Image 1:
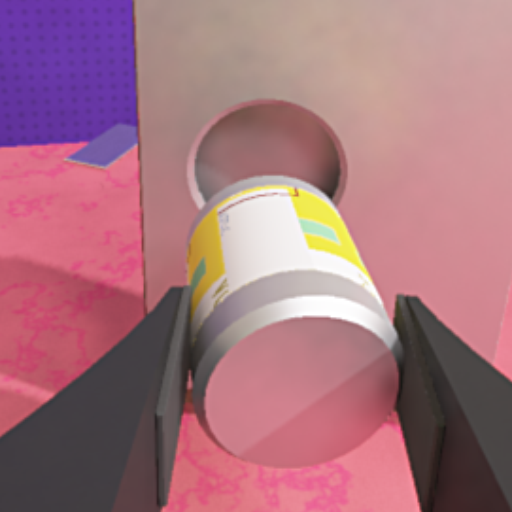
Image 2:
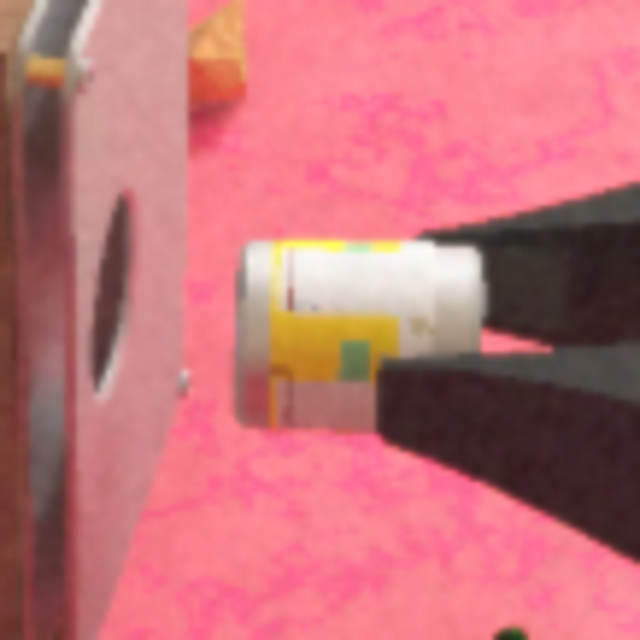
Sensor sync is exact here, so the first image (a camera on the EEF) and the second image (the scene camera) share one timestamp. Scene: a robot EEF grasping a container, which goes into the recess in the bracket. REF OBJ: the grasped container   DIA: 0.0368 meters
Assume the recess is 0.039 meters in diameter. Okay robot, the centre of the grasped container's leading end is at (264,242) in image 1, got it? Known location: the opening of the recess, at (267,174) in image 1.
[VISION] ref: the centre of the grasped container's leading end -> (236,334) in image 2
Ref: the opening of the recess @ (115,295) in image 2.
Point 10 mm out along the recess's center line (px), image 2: (166,301)
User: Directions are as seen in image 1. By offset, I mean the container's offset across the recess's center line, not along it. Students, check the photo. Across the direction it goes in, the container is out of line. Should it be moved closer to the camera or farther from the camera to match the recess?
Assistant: Closer
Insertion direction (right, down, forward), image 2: [-0.97, -0.12, 0.23]
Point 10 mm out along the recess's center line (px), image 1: (266,192)
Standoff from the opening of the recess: 23.9 mm
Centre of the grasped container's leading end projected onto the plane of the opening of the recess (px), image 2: (115,318)
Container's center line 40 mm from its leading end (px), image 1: (296,367)
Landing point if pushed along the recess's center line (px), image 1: (266,192)
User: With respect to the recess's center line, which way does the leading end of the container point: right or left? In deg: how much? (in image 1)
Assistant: Left, 9 degrees
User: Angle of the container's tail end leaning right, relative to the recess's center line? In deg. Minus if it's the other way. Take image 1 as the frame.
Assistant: +9
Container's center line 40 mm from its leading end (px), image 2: (444,340)
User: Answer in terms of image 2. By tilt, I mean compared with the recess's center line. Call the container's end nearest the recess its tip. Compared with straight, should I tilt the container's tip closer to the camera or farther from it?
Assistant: Farther from the camera.
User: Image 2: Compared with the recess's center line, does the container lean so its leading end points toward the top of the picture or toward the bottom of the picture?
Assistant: Down
